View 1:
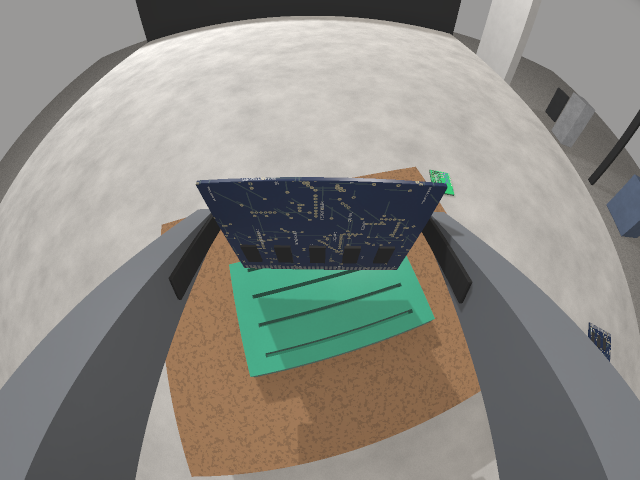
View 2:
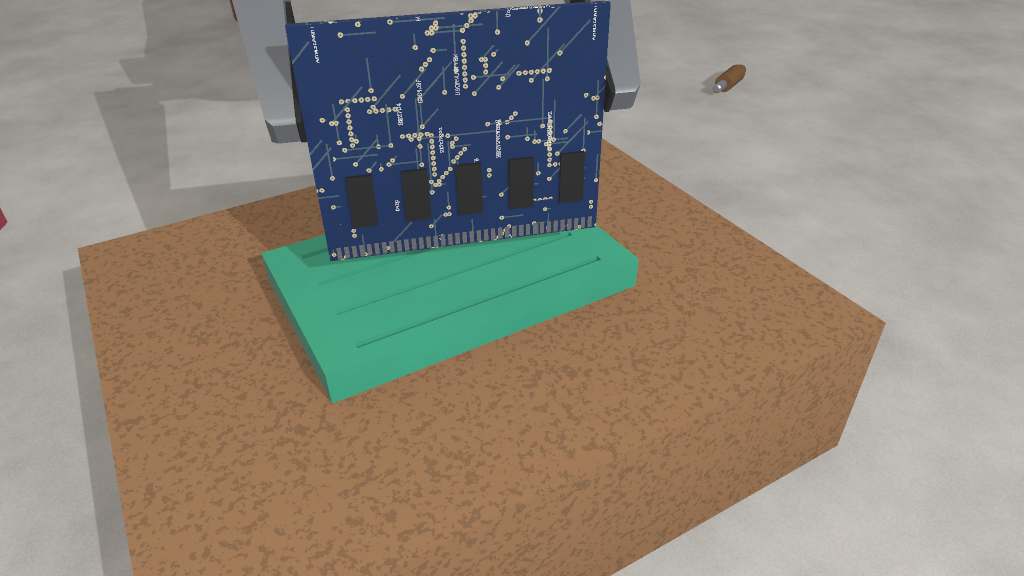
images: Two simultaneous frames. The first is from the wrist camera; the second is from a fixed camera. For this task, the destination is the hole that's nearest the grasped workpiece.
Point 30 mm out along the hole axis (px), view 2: [455, 178]
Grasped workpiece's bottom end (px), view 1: [320, 268]
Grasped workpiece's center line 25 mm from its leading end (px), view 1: [320, 243]
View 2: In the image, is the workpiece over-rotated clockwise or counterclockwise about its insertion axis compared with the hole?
clockwise
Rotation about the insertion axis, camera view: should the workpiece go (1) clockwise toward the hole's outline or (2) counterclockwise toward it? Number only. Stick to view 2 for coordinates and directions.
2
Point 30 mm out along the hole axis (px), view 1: [325, 250]
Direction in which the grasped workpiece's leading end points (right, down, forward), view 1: [0.00, 0.49, 0.87]
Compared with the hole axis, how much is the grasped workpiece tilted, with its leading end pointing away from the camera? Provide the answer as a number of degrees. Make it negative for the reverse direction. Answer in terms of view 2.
-1
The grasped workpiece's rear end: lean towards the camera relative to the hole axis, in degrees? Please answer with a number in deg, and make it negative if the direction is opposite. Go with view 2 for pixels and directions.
-1
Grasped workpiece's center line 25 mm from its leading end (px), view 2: [462, 160]
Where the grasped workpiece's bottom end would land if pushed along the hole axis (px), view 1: [320, 276]
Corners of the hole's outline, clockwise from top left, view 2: [339, 309], [565, 233], [569, 236], [341, 313]
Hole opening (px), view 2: [461, 270]
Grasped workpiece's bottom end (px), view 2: [466, 242]
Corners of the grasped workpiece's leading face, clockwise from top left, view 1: [247, 265], [393, 267], [393, 270], [247, 268]
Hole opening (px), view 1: [324, 278]
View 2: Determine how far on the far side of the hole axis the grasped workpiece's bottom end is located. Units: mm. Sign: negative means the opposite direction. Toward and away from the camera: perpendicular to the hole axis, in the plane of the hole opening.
-0.9
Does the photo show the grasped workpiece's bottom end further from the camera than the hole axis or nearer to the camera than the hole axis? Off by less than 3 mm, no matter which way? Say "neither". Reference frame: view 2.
neither
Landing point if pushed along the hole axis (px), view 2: [468, 271]
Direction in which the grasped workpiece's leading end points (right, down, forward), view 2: [0.01, 0.81, 0.59]
